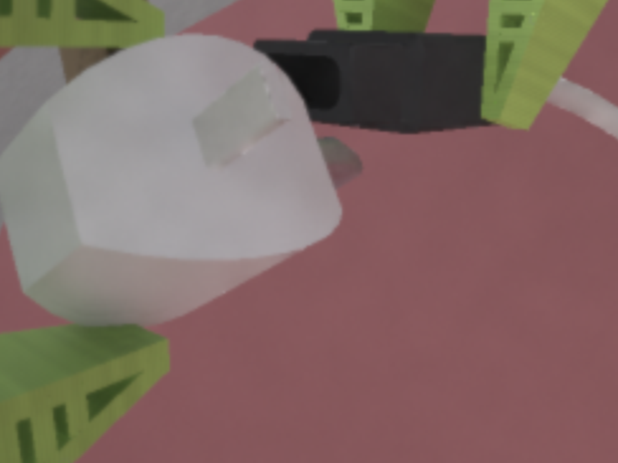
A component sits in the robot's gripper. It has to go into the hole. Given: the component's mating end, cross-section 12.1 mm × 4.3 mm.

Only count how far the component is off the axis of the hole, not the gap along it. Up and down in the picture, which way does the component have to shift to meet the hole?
Up
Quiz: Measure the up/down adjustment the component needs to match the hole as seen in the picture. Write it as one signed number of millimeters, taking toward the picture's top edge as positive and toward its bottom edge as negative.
+10.4 mm
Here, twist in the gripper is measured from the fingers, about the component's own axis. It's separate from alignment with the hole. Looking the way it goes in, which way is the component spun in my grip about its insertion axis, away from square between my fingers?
Counterclockwise
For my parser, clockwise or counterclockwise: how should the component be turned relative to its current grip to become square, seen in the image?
clockwise
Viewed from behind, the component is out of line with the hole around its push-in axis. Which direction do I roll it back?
Clockwise
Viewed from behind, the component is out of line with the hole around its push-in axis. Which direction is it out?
Counterclockwise
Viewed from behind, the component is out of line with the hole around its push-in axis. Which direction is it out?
Counterclockwise
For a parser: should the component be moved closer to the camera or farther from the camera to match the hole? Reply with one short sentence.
It should be moved farther from the camera.
